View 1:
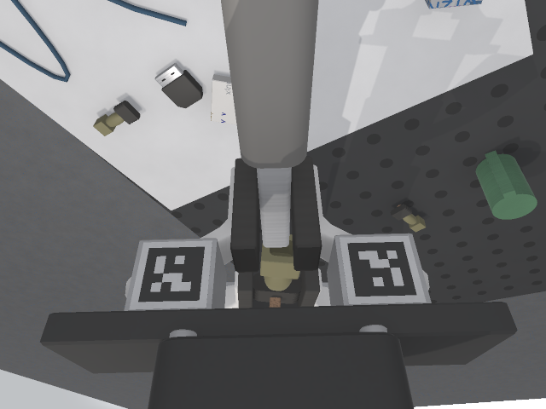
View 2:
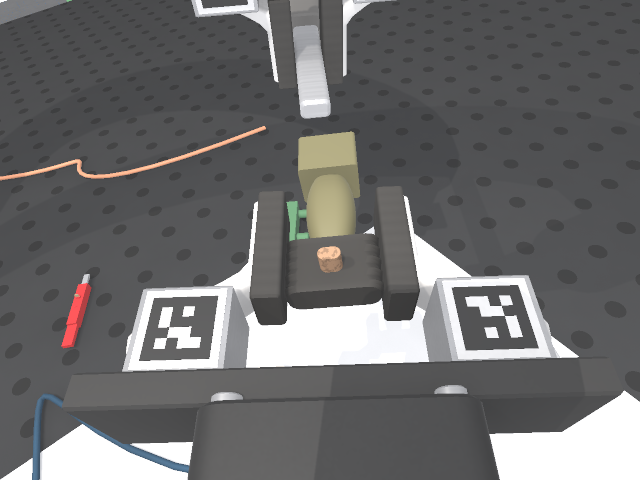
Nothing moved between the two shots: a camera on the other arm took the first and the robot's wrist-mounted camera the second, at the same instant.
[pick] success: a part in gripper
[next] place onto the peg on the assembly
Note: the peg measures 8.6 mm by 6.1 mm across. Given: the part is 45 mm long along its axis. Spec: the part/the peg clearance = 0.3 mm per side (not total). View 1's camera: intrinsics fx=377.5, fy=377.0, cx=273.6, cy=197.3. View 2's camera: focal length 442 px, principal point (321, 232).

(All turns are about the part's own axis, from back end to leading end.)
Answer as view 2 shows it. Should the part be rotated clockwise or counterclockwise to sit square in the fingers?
clockwise
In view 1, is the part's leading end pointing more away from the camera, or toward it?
toward
